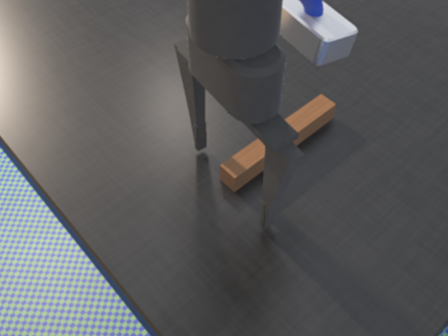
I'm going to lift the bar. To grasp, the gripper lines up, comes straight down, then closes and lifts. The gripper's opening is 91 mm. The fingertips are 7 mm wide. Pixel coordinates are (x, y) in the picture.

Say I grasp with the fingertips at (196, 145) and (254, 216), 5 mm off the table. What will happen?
It's held firmly, and lifts cleanly.
